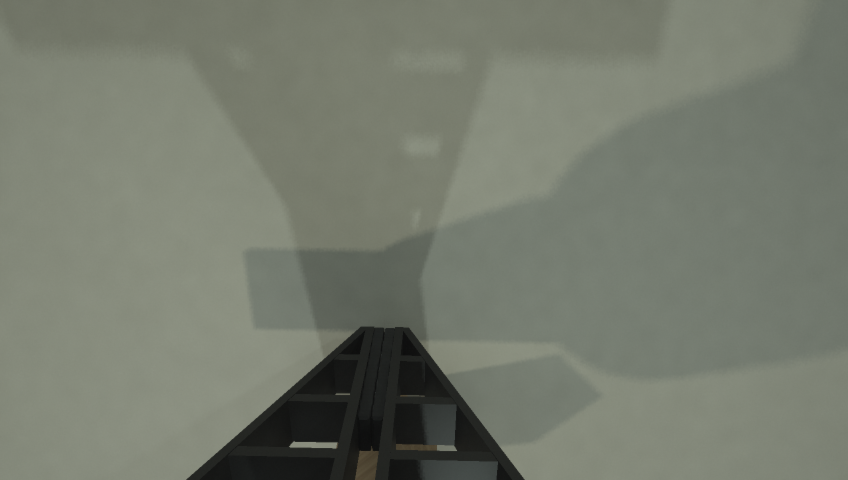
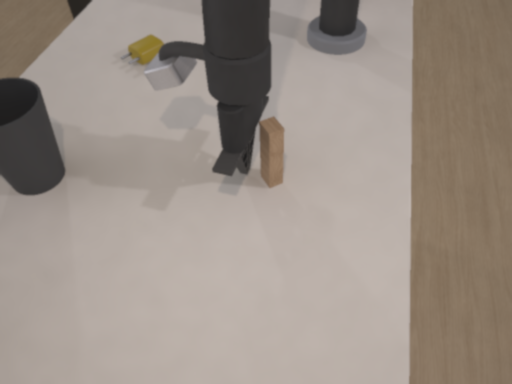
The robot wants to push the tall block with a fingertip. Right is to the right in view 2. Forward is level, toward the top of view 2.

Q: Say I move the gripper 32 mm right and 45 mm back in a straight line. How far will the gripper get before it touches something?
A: About 6 mm
